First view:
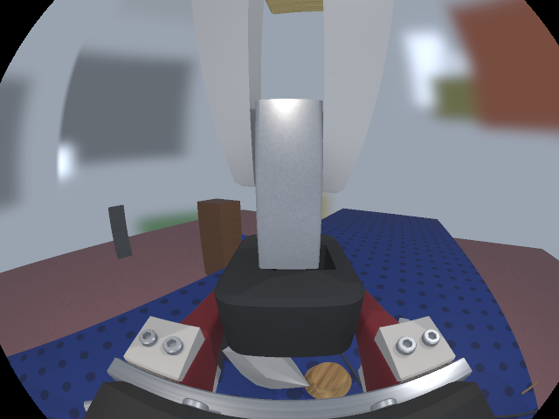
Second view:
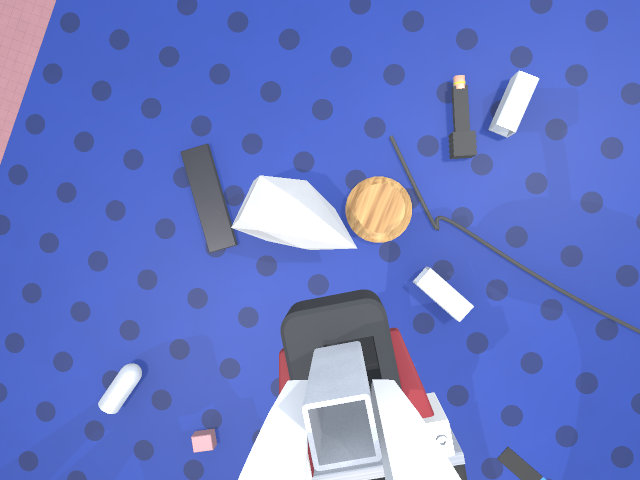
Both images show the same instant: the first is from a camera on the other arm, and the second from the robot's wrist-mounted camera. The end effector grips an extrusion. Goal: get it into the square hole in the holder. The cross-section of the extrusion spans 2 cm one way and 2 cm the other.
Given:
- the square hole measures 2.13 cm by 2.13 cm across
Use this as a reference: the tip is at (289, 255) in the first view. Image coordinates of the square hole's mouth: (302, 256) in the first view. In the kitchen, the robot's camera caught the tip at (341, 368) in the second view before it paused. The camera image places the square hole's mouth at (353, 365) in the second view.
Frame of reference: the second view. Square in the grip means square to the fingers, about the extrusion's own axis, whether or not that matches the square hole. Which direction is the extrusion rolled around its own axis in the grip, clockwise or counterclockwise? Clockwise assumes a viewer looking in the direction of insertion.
Counterclockwise

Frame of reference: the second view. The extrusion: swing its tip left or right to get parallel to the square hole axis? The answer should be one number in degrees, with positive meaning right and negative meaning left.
0

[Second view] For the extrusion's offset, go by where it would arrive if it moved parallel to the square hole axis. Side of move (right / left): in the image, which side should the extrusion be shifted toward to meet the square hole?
Right

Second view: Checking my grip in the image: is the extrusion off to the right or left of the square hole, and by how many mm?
Left, 5 mm
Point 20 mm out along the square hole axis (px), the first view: (303, 203)
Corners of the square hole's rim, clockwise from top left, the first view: (276, 245), (325, 244), (336, 269), (271, 270)
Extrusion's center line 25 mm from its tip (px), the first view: (289, 188)
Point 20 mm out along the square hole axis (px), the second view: (354, 384)
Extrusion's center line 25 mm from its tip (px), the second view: (341, 392)
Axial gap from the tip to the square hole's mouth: 0 mm
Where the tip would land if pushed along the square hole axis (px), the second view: (341, 367)
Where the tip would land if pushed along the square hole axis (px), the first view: (289, 256)

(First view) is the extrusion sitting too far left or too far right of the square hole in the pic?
too far left
